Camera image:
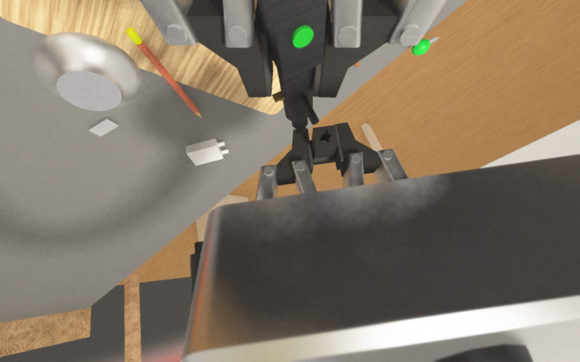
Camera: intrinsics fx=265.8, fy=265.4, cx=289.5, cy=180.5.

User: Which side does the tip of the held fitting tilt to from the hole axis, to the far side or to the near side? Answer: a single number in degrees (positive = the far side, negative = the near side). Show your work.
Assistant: If it were straight, the held fitting would be seen about 26° from end-on
It's seen about 25° from end-on
Its tail end leans 26 - 25 = 1° to the near side, so its tip points to the far side
Answer: 1
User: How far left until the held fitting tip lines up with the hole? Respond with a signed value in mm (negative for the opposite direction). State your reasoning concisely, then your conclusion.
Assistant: Tip at [300, 127], hole at [325, 135]
Gap along the axis ≈ 7.6 mm
Pushed straight in, it lands at [300, 135]
Its miss has a component of 24.9 px left
Scale that way ≈ 2.17 px/mm
Offset = 24.9 / 2.17 = 11.5 mm
Answer: -11.5
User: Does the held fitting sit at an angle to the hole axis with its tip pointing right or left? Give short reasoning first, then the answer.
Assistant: Tip at [300, 127]
50 mm back along its center line: [293, 41]
If it were straight, that would be at [301, 40]
The difference has a component of 7.5 px left
At about 3.94 px/mm, that's 7.5 / 3.94 = 1.9 mm
Its tail end leans asin(1.9 / 50) = 2° that way, so its tip points right
Answer: right
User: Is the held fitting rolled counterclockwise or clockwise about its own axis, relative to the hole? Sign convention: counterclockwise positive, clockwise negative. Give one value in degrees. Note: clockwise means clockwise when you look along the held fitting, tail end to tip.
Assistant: 17
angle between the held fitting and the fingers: 19°
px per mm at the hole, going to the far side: 2.0
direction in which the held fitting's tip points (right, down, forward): [0.07, 0.24, 0.97]
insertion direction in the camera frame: [0.03, 0.25, 0.97]
